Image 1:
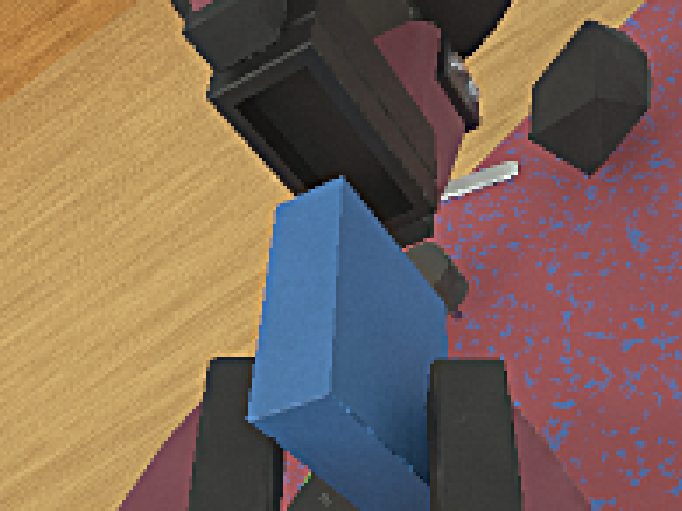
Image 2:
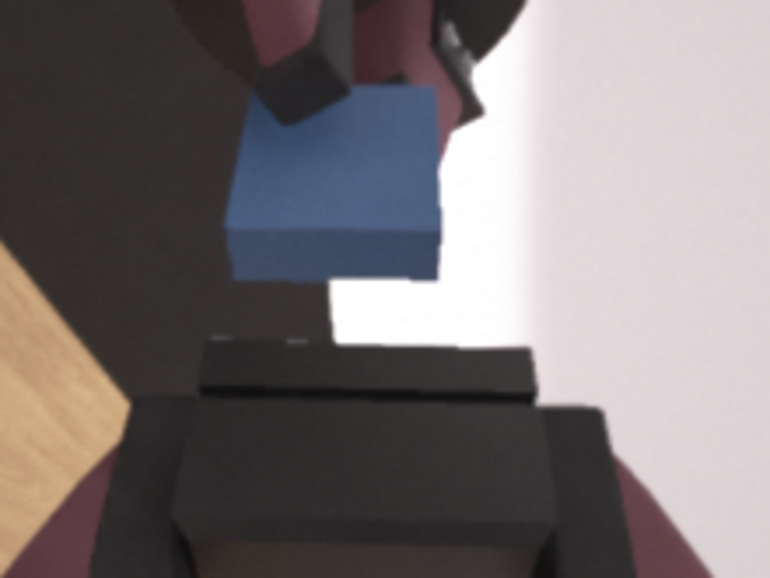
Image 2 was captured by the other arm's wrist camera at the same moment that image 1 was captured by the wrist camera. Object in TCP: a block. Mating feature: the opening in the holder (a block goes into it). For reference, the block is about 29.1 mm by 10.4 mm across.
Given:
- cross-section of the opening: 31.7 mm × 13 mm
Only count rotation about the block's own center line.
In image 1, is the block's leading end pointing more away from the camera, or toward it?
away

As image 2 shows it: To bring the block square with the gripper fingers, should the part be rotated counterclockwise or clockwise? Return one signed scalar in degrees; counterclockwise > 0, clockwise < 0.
31

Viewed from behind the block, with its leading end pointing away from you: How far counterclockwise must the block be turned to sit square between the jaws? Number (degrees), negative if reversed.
-31
